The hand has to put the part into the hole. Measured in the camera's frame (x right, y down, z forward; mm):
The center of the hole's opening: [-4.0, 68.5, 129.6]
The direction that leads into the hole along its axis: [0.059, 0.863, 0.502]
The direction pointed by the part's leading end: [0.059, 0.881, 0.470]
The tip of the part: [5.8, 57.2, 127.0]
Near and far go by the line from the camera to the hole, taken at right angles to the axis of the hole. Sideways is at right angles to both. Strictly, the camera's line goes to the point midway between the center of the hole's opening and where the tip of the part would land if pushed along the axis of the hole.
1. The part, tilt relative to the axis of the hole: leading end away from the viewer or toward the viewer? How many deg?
2° toward
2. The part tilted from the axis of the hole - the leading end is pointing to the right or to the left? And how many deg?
0°
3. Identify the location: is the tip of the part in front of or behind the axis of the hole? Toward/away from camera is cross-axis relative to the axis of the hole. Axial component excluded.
behind
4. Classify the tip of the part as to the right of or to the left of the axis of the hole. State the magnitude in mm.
11 mm right
